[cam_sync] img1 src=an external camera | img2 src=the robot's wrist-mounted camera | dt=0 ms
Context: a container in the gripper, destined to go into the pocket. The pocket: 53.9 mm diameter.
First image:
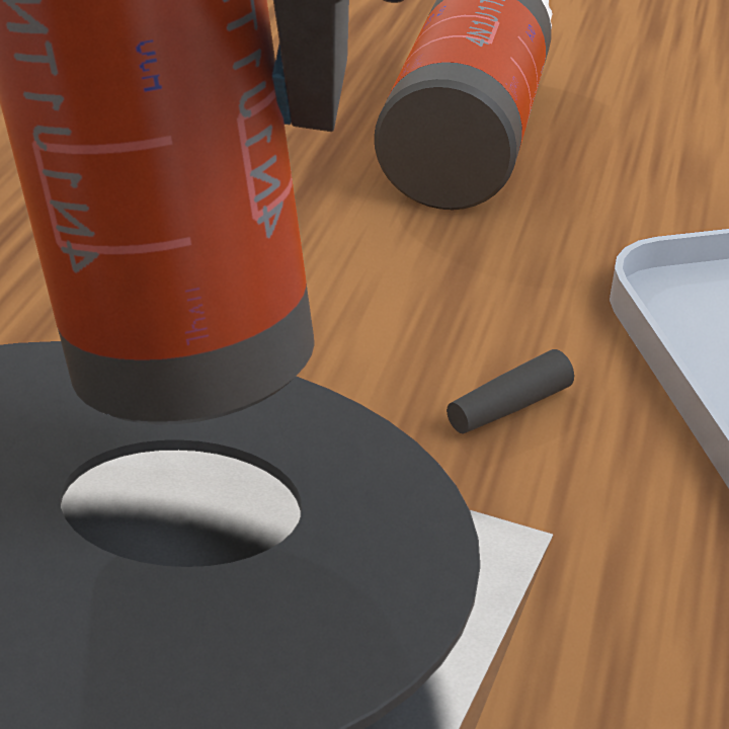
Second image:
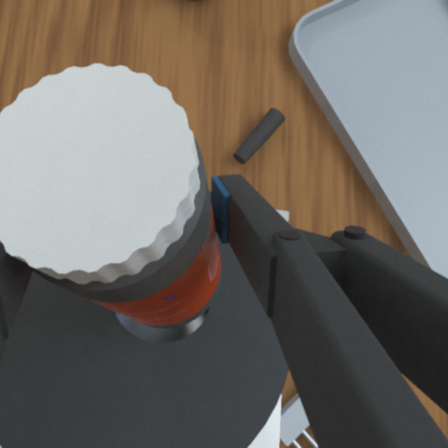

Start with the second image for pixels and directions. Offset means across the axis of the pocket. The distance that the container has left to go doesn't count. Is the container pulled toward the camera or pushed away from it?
pulled

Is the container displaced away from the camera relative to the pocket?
No

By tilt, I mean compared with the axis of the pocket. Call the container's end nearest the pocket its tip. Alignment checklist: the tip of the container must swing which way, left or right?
left

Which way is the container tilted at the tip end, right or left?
Right

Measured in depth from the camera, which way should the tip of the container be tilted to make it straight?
Toward the camera

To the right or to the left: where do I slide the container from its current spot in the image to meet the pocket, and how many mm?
To the left, 1.2 mm

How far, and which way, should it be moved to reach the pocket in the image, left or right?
1.2 mm left

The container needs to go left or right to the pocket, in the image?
Left
